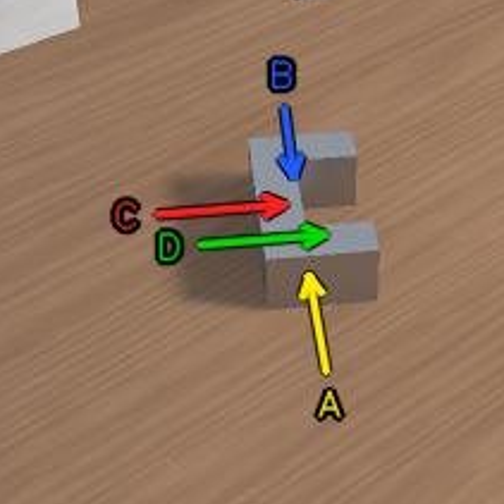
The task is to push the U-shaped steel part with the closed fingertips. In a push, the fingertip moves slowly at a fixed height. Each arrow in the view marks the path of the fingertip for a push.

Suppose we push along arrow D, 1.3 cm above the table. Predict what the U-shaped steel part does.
It slides, and turns counterclockwise by about 40° (seen from above).
